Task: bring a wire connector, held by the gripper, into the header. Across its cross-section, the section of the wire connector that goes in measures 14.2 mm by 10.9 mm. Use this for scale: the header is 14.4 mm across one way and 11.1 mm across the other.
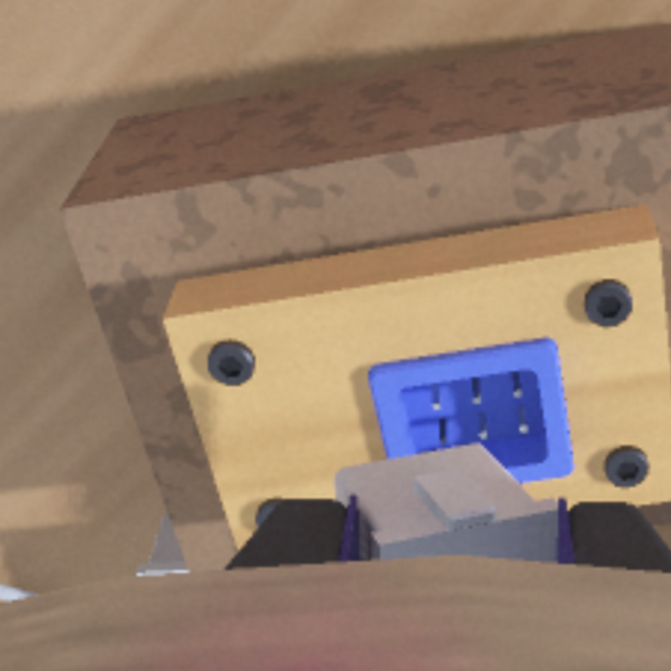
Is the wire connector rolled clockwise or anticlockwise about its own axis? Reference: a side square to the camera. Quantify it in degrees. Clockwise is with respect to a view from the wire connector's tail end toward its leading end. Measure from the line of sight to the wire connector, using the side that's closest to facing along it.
clockwise, 32°
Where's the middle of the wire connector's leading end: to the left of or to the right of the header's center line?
left
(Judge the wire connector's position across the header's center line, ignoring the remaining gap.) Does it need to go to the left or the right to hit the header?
right
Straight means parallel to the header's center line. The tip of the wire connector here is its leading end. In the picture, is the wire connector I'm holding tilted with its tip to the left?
Yes
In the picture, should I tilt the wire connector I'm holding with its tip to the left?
No
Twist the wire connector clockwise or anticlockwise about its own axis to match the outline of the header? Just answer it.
anticlockwise
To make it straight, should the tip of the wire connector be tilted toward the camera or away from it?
The tip should be tilted 6° toward the camera.
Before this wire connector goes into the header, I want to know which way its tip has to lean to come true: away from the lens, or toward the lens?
Toward the lens
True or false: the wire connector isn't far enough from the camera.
True
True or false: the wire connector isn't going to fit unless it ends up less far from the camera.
False
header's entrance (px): (473, 426)
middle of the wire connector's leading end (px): (411, 508)
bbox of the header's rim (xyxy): [393, 367, 550, 482]
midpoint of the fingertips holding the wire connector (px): (457, 558)
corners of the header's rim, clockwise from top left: (393, 389), (536, 367), (550, 461), (414, 482)
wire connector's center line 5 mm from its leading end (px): (431, 533)
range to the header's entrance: 13.5 cm
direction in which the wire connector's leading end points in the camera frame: [-0.38, -0.45, 0.81]
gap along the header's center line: 0.0178 m
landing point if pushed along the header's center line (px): (414, 411)
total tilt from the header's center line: 22°
